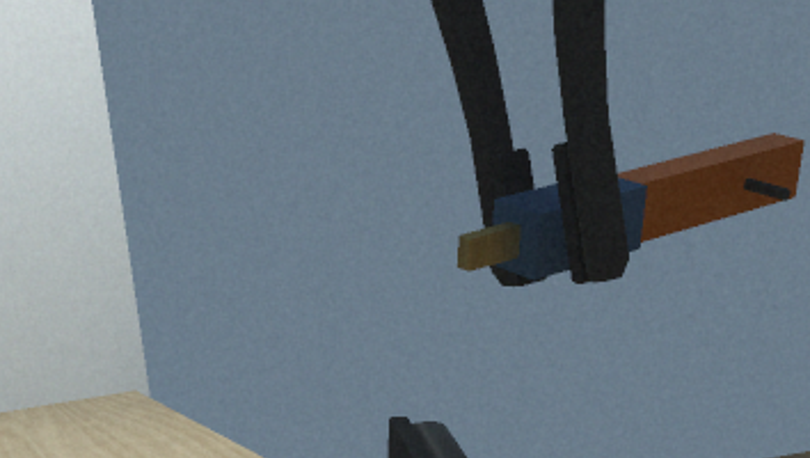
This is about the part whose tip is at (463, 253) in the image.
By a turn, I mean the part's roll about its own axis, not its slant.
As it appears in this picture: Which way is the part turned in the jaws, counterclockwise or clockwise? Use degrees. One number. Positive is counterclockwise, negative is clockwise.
-19
